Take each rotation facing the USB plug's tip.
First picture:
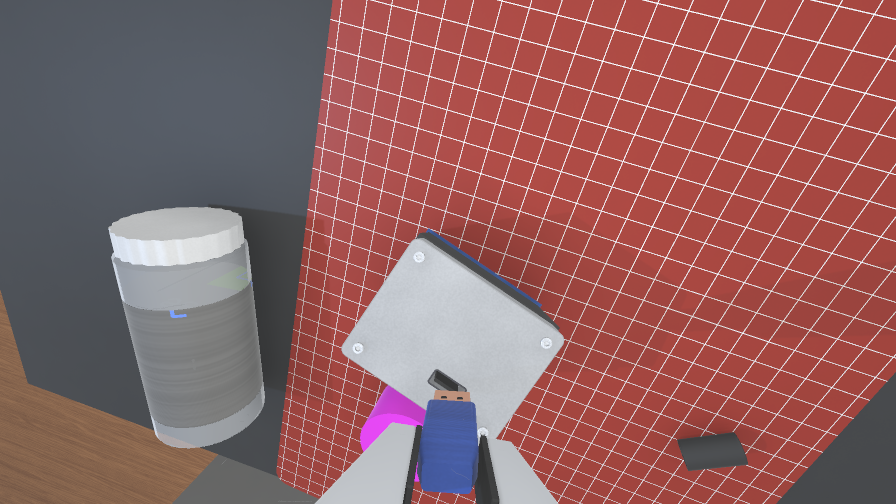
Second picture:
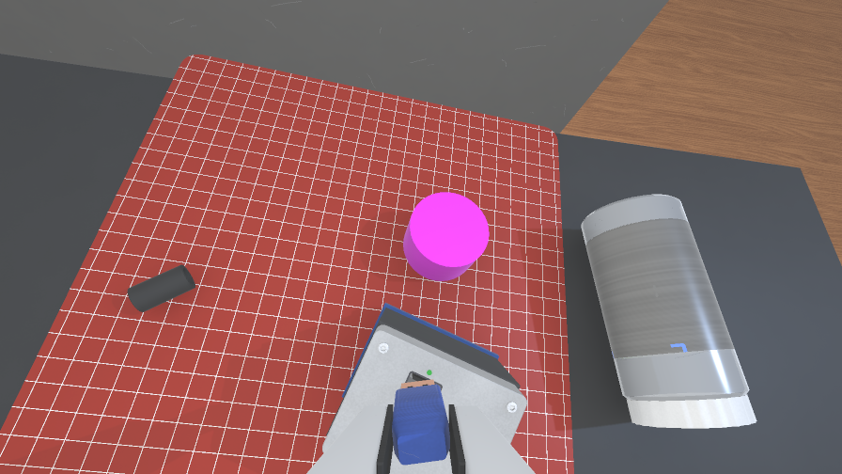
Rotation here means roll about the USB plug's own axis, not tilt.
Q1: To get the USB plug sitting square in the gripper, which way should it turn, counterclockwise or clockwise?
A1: counterclockwise

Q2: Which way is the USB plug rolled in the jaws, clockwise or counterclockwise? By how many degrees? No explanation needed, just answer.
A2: 7° clockwise
